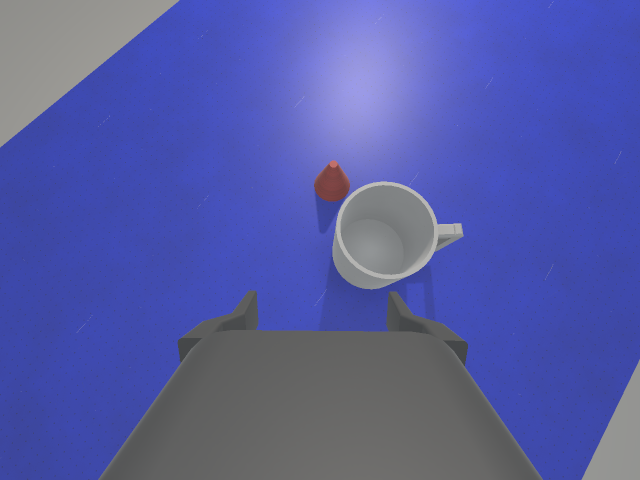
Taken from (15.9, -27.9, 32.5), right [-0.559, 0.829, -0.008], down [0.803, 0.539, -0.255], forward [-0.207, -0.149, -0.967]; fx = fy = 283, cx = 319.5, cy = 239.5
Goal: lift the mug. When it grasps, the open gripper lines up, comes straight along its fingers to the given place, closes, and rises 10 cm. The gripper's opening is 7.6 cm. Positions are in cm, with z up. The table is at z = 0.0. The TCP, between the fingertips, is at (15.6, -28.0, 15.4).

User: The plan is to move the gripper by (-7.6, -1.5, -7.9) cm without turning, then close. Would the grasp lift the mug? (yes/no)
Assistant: yes

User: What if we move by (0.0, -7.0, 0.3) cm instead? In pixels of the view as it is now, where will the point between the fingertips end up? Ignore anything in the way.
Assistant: (227, 242)

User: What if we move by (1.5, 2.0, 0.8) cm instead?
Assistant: (337, 353)
